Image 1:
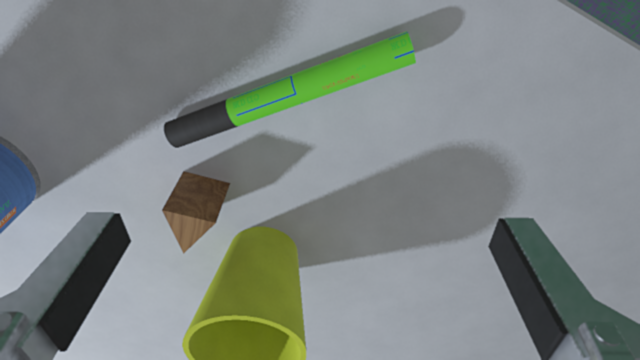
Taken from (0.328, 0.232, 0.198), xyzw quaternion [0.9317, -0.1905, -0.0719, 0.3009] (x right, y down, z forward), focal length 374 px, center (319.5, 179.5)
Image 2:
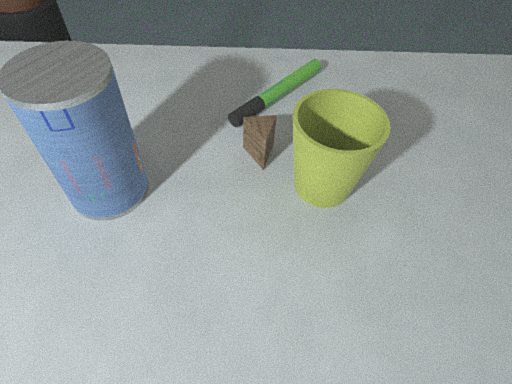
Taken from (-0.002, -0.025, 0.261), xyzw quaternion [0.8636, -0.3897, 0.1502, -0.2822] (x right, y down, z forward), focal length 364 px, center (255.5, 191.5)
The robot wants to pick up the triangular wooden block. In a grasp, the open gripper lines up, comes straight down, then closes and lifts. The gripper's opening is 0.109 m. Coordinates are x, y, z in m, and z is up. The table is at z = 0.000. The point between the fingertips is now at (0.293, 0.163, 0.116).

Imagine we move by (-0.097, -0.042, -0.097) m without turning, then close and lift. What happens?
It's held firmly, and lifts cleanly.
